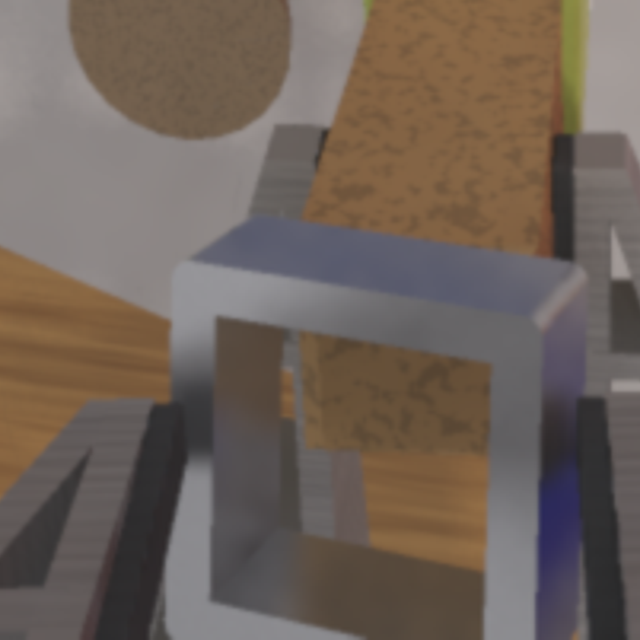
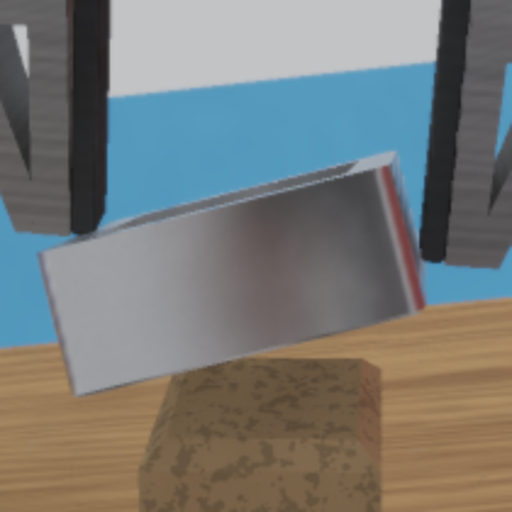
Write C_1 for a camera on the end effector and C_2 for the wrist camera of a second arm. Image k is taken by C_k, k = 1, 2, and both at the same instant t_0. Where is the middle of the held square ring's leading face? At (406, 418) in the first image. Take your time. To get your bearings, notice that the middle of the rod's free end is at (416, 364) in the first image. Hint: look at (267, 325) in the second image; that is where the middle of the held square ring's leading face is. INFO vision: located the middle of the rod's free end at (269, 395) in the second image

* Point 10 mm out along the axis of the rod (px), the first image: (401, 443)
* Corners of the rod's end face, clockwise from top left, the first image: (314, 274), (513, 280), (516, 453), (323, 445)
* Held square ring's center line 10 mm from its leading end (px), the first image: (357, 473)
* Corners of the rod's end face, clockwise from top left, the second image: (191, 357), (361, 358), (358, 439), (164, 438)
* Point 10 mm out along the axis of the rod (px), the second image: (267, 293)
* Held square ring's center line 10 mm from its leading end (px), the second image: (241, 218)
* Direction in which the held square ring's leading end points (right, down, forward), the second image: [0.24, 0.97, -0.03]
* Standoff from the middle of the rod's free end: 6.9 mm
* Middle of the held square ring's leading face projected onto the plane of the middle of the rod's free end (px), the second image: (269, 395)
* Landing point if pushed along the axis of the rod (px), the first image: (416, 365)
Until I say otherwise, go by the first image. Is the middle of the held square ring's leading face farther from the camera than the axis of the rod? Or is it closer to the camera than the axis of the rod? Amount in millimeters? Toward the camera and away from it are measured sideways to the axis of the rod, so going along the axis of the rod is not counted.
0.0 mm
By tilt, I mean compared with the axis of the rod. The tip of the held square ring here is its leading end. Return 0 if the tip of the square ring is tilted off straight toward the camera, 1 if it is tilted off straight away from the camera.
1
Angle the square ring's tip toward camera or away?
toward
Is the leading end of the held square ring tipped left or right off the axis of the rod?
Right
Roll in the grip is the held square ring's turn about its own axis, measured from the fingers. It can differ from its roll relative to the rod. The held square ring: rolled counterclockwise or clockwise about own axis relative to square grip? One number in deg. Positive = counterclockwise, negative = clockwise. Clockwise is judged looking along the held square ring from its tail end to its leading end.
-3
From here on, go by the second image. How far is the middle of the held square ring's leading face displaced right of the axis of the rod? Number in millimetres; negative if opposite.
0.0
